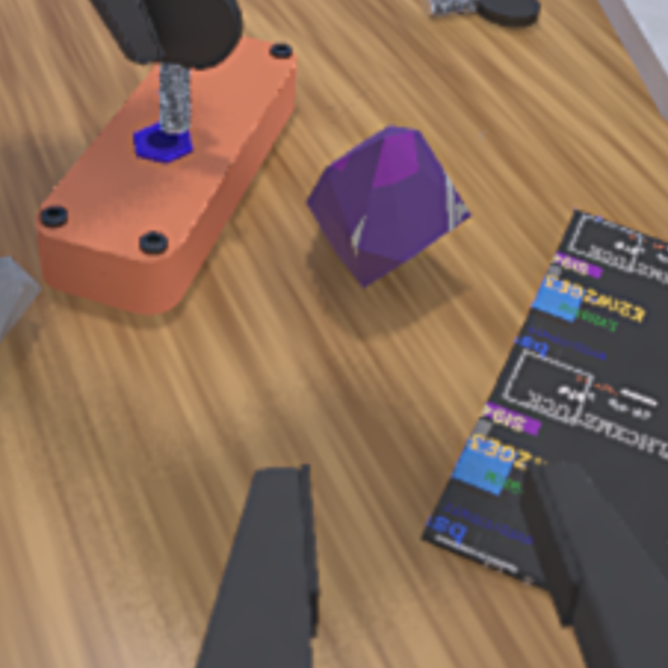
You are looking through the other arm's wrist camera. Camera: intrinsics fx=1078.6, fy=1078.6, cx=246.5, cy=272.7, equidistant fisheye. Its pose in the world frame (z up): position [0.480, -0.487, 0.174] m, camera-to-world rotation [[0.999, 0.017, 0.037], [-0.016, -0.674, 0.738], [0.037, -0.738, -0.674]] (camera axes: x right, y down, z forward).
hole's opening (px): (162, 139)
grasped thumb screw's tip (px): (175, 125)
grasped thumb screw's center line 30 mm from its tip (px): (174, 15)
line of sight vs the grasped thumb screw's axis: 60 degrees
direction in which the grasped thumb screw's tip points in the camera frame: [-0.03, 0.79, 0.61]
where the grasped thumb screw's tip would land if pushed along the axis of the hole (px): (175, 134)
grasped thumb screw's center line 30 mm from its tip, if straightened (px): (175, 19)
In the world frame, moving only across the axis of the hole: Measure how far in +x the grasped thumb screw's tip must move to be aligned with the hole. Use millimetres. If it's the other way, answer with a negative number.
-3.1
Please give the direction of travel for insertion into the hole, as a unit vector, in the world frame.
[0.00, 0.00, -1.00]
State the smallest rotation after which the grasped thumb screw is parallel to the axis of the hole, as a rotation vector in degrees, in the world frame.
[5, 0, 0]
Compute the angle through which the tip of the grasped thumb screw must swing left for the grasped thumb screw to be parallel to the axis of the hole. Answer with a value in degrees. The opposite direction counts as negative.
0
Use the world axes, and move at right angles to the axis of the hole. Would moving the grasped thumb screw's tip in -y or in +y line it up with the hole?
-y
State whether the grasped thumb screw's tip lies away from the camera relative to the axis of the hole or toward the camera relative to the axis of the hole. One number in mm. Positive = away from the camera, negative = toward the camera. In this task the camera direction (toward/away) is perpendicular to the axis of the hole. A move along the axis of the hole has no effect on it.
+1.9
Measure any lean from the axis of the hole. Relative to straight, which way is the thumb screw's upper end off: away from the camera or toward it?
Its upper end is off away from the camera.
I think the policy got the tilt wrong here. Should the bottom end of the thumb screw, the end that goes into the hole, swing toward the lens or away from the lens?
away
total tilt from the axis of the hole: 5 degrees
